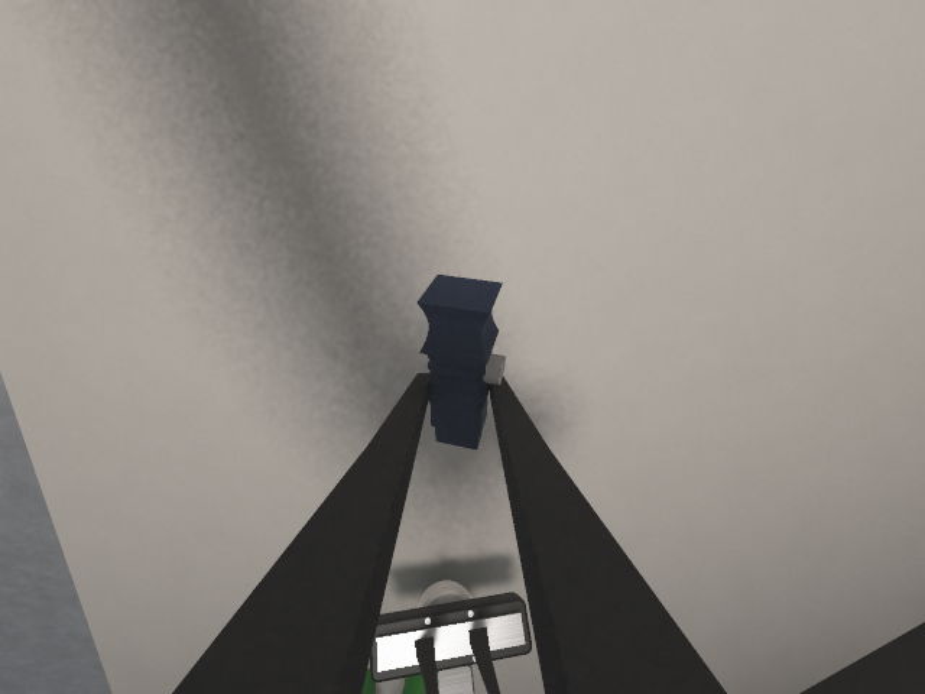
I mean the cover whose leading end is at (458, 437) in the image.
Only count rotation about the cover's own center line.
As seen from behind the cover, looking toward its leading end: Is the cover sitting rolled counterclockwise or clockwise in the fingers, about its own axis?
clockwise

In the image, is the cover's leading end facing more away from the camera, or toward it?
away
